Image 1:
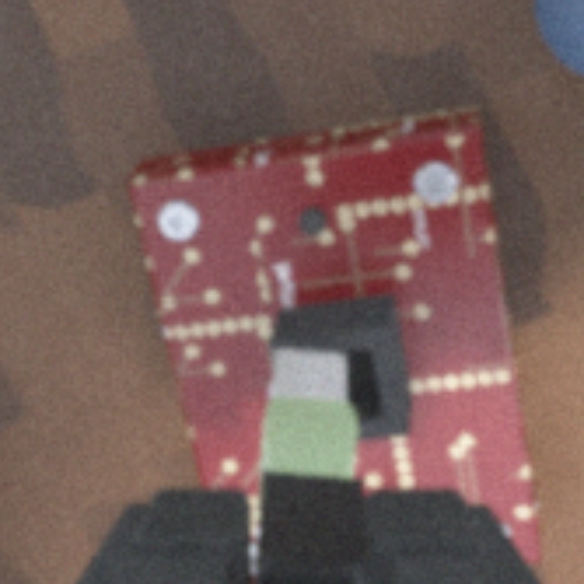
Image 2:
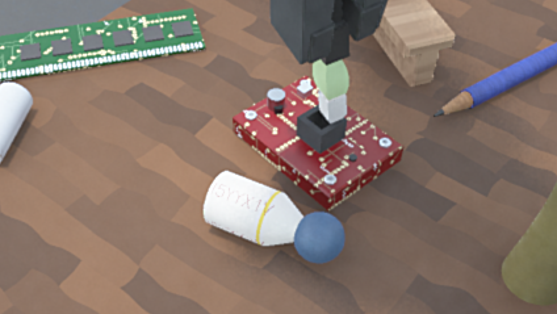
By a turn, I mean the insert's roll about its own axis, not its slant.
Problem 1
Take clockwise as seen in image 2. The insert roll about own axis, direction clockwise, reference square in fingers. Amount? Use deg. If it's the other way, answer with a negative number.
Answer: 5
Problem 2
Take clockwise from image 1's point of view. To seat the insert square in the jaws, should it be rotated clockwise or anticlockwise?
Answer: anticlockwise
